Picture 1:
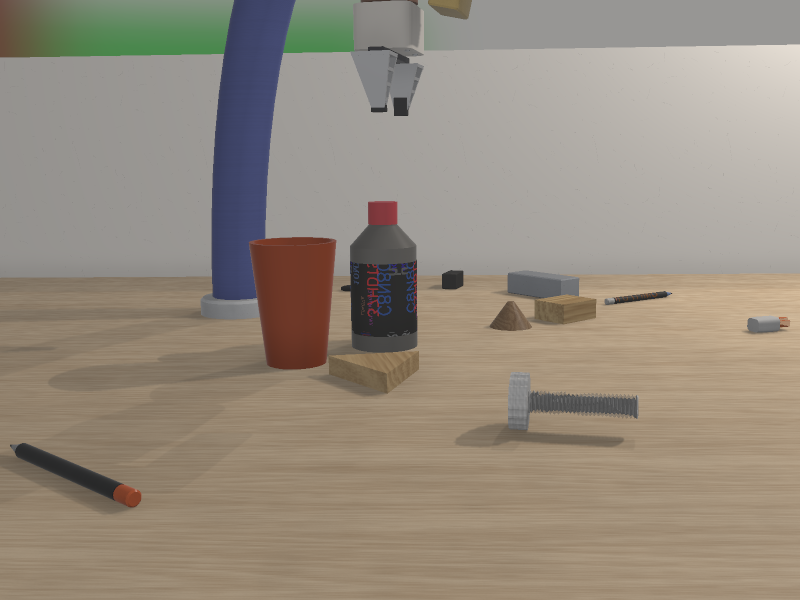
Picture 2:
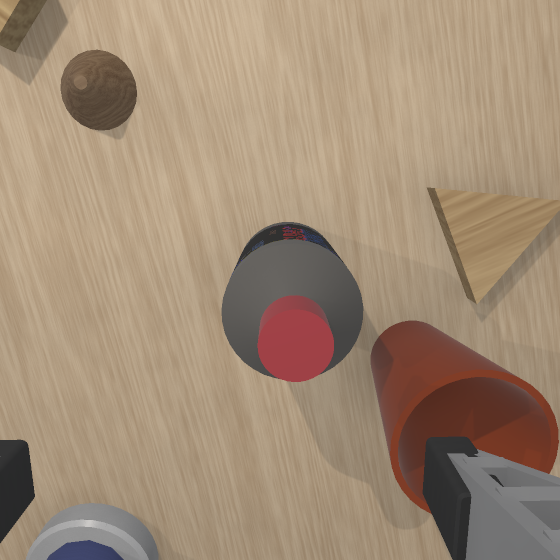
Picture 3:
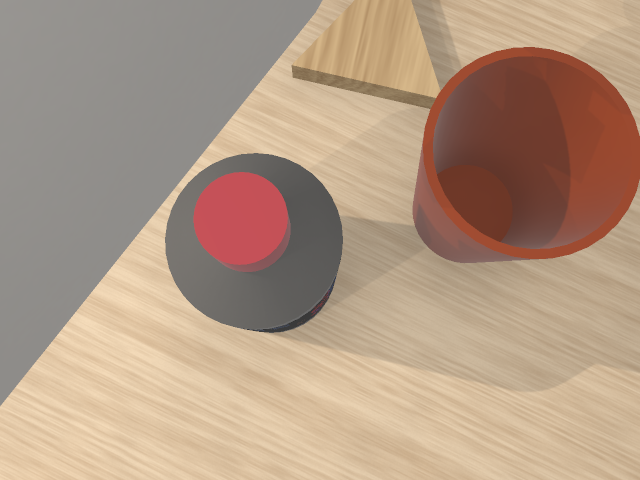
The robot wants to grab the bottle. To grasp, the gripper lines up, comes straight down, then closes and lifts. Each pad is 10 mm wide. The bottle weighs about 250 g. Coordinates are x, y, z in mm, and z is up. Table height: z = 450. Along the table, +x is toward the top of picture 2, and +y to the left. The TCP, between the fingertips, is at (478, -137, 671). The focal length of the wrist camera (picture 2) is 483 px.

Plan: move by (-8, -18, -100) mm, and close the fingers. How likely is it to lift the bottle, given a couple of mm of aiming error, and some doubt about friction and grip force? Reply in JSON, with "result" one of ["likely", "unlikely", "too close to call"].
{"result": "likely"}

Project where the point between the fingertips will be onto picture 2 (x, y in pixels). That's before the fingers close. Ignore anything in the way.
(297, 336)

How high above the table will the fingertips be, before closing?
121 mm
